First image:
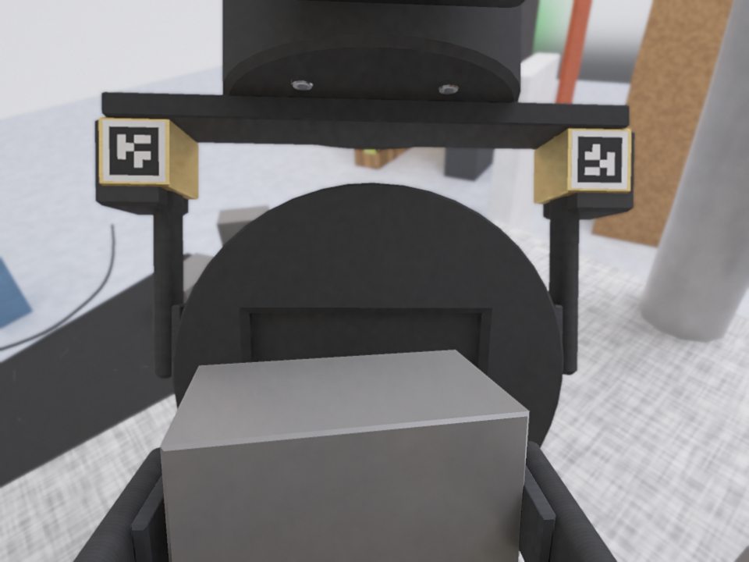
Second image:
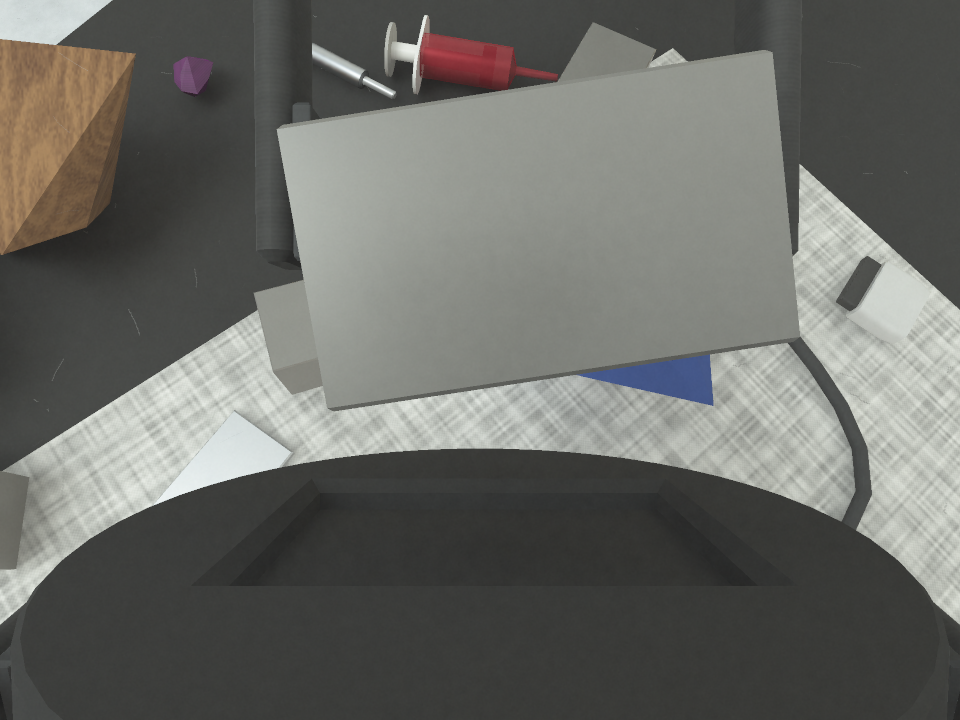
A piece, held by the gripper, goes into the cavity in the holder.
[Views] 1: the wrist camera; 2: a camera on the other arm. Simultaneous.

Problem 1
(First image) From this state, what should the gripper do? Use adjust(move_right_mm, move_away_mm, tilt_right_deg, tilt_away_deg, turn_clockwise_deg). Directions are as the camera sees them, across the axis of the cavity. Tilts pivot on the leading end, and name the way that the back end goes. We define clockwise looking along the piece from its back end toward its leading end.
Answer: adjust(7.5, 1.3, -9, 3, 0)
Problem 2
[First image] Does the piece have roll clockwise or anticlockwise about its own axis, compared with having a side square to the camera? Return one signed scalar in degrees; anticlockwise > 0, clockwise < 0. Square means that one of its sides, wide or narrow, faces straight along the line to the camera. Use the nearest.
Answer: -12
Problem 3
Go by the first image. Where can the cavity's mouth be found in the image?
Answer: [366, 389]
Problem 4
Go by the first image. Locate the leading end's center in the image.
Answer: [334, 431]
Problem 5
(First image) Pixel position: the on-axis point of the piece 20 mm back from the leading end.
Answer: [349, 488]
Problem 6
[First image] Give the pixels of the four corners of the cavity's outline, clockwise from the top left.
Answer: [247, 315], [483, 315], [474, 455], [254, 459]
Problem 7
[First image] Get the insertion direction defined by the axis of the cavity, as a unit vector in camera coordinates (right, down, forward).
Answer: [-0.05, -0.21, 0.98]
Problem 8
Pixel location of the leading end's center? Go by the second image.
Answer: [545, 362]
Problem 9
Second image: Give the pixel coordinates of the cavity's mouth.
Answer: [490, 518]
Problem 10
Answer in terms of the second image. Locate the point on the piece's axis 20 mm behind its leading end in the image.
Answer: [524, 214]
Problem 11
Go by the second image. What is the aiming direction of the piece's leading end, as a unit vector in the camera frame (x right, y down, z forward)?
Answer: [0.15, 0.98, 0.10]
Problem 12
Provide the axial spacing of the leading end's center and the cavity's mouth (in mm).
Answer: 22.0 mm
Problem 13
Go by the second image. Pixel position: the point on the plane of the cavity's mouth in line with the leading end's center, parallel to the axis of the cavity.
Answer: [544, 520]
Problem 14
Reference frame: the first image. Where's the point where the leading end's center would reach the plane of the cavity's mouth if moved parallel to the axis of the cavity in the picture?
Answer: [337, 385]
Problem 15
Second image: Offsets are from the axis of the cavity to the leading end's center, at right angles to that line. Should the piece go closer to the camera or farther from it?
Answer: Farther
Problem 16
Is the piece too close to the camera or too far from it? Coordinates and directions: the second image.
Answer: Too close
